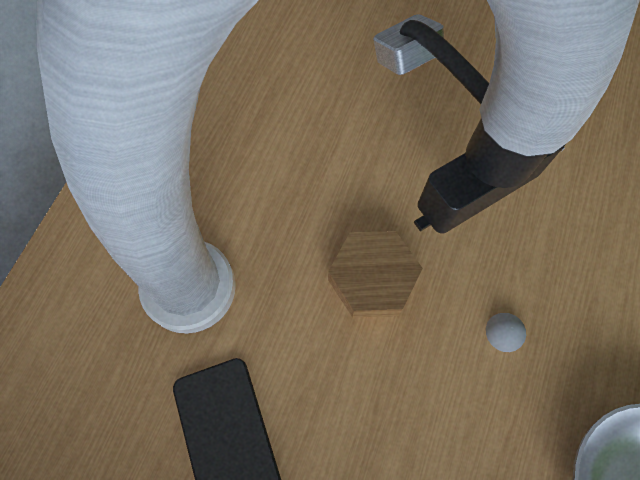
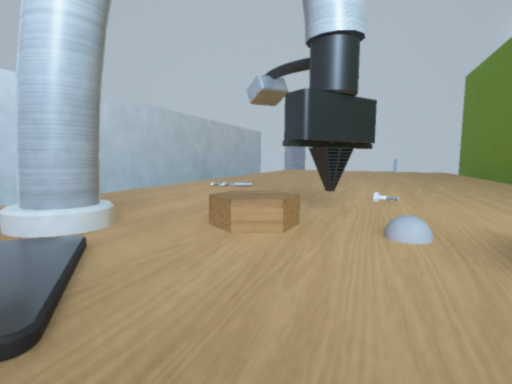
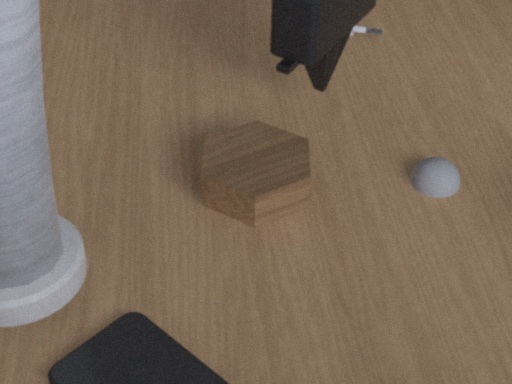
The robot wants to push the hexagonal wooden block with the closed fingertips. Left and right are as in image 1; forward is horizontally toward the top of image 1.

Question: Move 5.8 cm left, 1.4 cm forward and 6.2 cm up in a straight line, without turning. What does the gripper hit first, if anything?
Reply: Nothing
